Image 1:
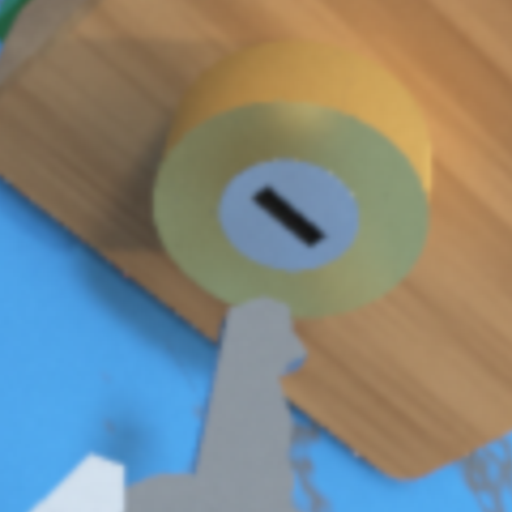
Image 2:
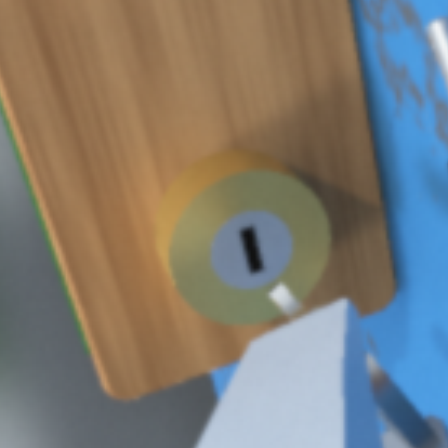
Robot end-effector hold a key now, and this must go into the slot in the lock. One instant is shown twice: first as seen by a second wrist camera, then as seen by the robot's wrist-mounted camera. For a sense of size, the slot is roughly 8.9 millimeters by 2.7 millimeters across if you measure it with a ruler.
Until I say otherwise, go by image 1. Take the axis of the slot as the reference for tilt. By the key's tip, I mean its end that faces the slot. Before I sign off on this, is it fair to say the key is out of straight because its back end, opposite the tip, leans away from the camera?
Yes
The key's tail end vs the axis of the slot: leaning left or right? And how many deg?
Left, 0.8°
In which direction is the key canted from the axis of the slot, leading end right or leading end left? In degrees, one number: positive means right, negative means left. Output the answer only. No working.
0.8
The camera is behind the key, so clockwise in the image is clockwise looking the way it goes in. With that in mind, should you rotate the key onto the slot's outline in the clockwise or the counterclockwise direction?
Rotate it in the clockwise direction.
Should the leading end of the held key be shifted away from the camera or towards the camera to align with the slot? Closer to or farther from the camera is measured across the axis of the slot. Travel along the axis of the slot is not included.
Away
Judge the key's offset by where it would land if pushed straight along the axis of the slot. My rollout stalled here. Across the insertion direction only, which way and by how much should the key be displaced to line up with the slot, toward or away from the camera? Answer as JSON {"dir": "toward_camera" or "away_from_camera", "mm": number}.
{"dir": "away_from_camera", "mm": 1.0}
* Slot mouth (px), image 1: (288, 216)
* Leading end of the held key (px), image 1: (271, 308)
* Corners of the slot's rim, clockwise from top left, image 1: (249, 198), (267, 184), (327, 235), (309, 248)
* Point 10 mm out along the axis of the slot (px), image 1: (279, 279)
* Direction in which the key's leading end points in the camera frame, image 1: [0.18, -0.70, 0.69]
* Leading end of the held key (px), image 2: (277, 293)
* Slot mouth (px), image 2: (251, 250)
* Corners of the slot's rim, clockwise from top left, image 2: (238, 229), (253, 224), (264, 270), (250, 275)
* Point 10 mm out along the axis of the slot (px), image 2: (269, 274)
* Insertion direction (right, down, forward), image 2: [-0.35, -0.41, 0.84]
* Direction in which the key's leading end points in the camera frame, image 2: [-0.42, -0.35, 0.84]
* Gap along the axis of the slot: 15.3 mm
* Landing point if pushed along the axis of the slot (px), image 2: (249, 255)
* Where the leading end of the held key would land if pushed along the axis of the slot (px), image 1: (286, 209)
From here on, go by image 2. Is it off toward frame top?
No
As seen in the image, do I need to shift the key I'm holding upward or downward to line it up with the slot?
upward
